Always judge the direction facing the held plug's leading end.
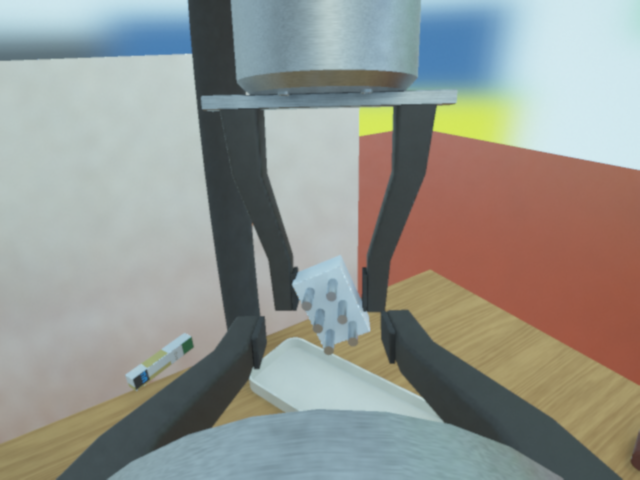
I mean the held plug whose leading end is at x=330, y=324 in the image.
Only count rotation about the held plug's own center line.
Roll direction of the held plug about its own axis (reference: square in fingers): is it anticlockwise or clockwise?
anticlockwise
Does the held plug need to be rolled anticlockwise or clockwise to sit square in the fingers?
clockwise
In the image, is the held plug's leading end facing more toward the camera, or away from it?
toward
